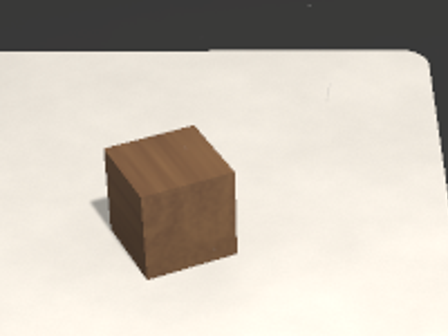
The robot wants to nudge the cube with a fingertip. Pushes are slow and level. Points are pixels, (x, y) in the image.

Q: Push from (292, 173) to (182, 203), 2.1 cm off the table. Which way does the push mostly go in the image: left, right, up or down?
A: left

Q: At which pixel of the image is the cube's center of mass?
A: (170, 201)

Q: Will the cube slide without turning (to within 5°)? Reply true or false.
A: false
